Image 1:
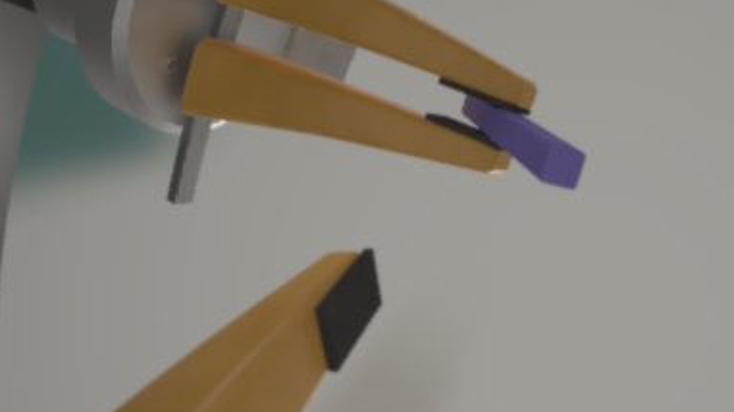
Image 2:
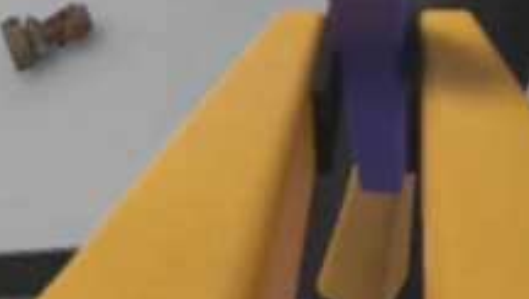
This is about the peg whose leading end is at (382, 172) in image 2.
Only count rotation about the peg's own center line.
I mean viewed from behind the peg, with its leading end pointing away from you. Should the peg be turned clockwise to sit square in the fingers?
no

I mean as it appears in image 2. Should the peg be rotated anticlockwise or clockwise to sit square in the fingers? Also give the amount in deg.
anticlockwise, 4°
